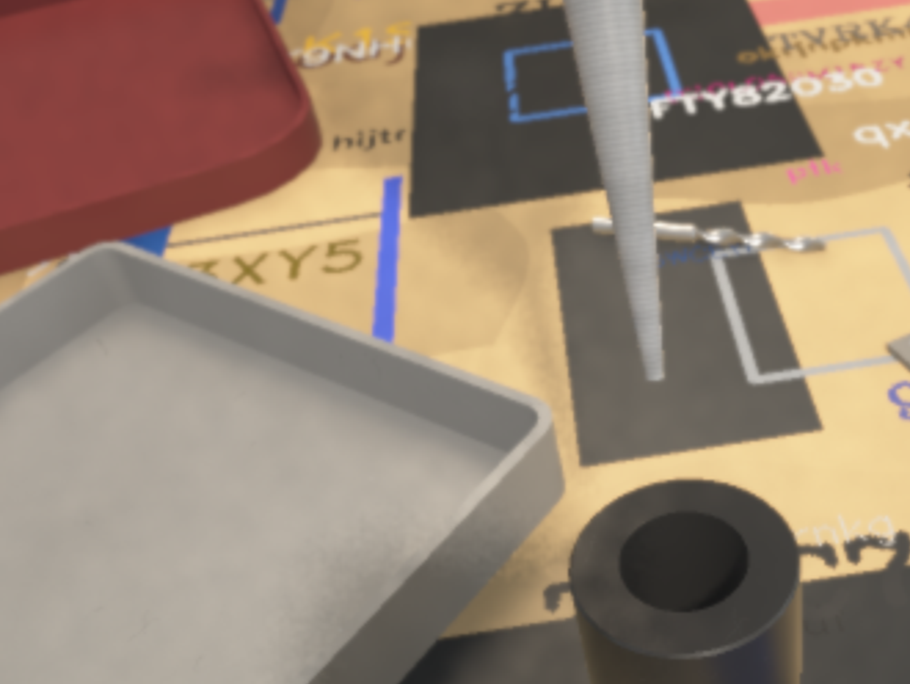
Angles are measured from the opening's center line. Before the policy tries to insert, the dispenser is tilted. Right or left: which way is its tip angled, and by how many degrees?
Right, 2 degrees
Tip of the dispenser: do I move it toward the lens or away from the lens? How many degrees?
Away from the lens, 30°
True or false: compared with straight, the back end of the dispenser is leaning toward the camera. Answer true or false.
false
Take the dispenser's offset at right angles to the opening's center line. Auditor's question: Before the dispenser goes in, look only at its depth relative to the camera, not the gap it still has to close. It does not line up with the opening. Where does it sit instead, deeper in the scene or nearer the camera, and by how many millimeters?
Deeper in the scene, 3 mm
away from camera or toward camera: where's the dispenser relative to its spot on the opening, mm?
away from camera, 3 mm
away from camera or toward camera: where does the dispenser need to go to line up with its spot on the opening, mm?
toward camera, 3 mm
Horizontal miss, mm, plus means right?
-1 mm
